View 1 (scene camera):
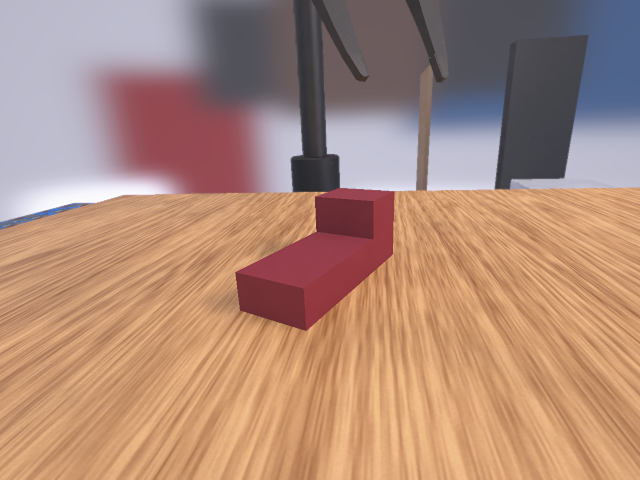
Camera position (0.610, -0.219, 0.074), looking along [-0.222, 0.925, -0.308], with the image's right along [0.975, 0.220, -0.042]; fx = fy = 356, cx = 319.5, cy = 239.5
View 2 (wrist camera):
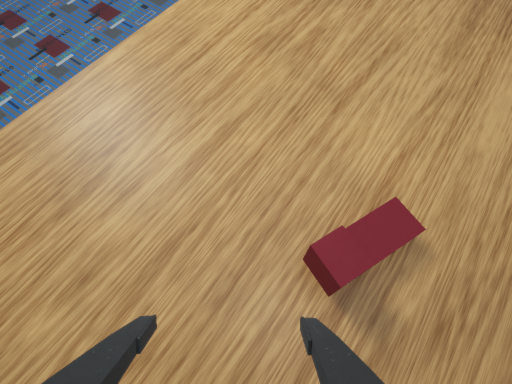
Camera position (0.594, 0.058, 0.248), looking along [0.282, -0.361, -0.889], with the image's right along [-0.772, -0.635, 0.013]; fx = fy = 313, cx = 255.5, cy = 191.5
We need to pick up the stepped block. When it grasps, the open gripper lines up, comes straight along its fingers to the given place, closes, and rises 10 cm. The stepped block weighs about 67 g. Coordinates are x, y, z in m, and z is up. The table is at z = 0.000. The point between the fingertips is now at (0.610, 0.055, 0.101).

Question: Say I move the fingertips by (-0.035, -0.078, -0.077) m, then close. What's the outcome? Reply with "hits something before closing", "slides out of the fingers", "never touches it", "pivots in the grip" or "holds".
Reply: slides out of the fingers
